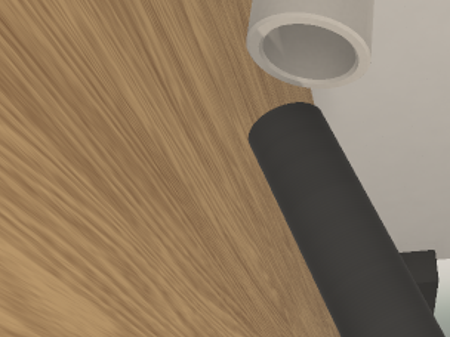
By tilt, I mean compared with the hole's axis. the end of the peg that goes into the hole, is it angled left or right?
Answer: left

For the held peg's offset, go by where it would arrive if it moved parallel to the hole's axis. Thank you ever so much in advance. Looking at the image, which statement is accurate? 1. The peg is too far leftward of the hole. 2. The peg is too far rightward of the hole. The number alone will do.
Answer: 1

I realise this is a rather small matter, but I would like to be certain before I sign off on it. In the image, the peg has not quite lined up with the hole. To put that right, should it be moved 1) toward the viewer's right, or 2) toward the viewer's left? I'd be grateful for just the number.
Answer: 1

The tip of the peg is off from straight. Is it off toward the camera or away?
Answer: away

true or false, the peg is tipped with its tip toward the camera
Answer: false

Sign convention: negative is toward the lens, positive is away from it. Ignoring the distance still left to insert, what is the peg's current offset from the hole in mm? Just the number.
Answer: 13.5

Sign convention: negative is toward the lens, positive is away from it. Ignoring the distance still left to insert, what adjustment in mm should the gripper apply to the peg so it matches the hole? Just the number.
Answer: -13.5
